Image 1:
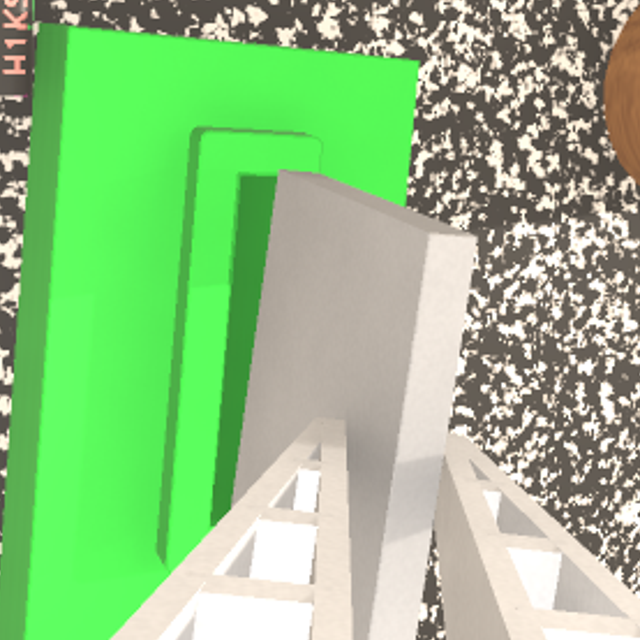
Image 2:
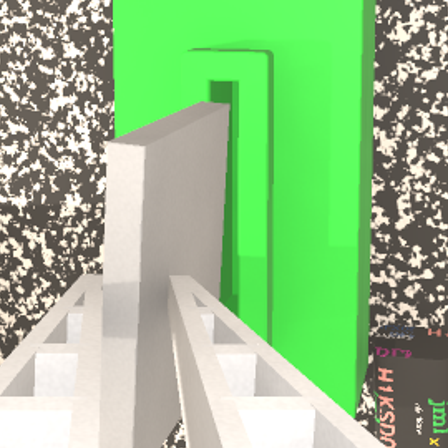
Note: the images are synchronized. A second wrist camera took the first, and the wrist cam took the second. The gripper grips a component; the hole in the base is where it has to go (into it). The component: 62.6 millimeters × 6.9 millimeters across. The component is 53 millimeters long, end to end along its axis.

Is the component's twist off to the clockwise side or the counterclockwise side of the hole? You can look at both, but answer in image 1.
clockwise
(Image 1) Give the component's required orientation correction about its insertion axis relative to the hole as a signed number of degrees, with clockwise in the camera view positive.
-2.9°
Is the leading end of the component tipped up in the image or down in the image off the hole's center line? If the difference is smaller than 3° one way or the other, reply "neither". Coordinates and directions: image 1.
neither
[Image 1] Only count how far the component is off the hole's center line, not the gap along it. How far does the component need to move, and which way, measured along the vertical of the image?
3.1 mm toward the bottom
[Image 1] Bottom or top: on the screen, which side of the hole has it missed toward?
top
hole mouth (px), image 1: (245, 353)
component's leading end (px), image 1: (271, 356)
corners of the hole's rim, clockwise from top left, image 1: (240, 175), (281, 177), (250, 523), (210, 528)
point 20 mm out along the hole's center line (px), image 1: (286, 388)
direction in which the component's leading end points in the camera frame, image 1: [-0.48, -0.13, 0.87]
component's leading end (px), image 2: (208, 233)
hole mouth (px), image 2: (223, 206)
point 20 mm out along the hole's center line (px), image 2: (198, 229)
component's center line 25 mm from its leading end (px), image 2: (173, 268)
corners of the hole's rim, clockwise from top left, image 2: (209, 81), (237, 82), (237, 328), (209, 324)
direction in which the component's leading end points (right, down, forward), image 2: [0.33, -0.10, 0.94]
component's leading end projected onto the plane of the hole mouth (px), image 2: (223, 218)
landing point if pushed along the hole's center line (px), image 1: (246, 336)
